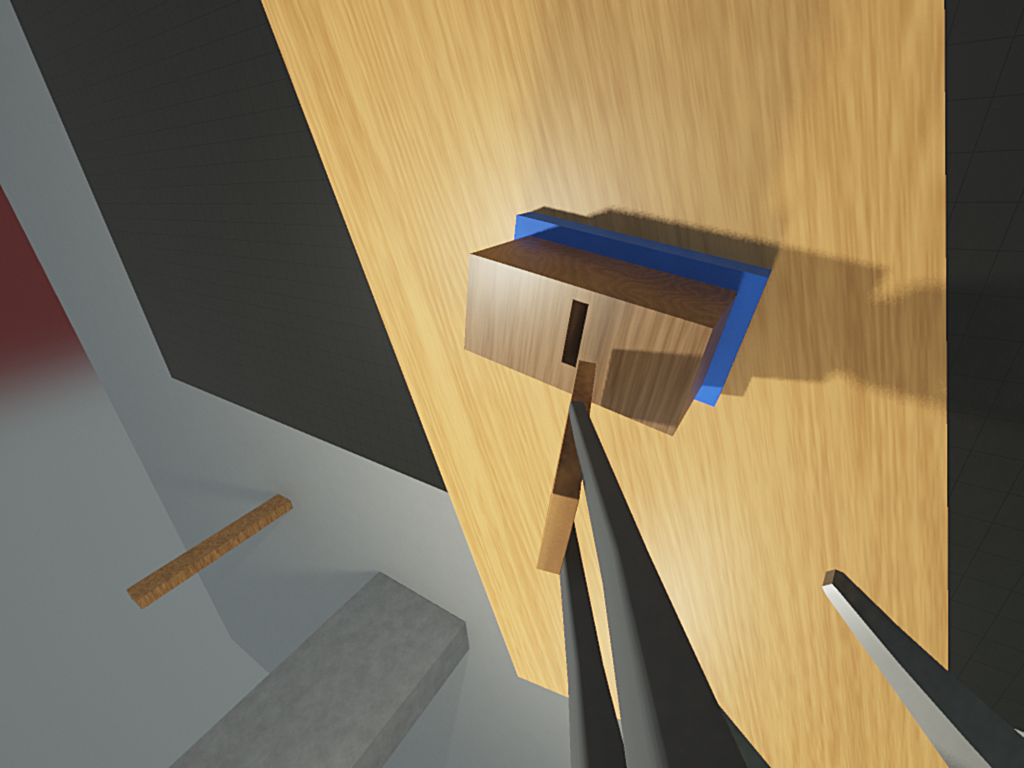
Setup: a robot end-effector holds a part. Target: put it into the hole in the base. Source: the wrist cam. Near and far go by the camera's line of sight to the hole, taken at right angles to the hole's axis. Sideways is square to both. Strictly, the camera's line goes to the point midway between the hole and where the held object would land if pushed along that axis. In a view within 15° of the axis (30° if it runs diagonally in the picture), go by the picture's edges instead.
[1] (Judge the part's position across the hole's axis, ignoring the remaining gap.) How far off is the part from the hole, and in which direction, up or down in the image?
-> 18.7 mm down

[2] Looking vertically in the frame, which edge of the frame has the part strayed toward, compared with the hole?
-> The bottom edge

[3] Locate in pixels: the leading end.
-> (580, 392)

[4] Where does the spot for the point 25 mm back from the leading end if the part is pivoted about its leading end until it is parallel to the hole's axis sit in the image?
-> (549, 423)

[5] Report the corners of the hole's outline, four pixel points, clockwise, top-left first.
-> (572, 299), (588, 304), (575, 367), (561, 362)

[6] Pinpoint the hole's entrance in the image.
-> (574, 334)

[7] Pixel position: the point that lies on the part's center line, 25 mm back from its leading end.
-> (574, 429)

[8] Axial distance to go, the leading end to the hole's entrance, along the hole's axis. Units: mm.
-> 10.9 mm

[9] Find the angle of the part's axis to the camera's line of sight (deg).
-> 30

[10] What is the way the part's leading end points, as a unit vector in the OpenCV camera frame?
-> [0.21, -0.47, 0.85]

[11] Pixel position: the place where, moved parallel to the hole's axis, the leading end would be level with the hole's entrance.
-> (592, 381)

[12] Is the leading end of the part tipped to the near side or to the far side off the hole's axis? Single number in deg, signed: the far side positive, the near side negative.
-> 13

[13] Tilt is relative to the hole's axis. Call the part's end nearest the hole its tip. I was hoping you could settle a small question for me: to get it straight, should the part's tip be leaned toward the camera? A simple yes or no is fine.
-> Yes

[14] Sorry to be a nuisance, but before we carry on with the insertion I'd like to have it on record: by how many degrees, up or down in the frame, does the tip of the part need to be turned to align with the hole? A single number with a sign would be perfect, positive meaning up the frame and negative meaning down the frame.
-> -16°

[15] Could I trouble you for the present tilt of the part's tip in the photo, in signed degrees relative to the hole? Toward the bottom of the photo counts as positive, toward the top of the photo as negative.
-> -16°

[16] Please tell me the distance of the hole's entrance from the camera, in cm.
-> 18.0 cm

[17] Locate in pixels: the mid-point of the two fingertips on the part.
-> (566, 443)
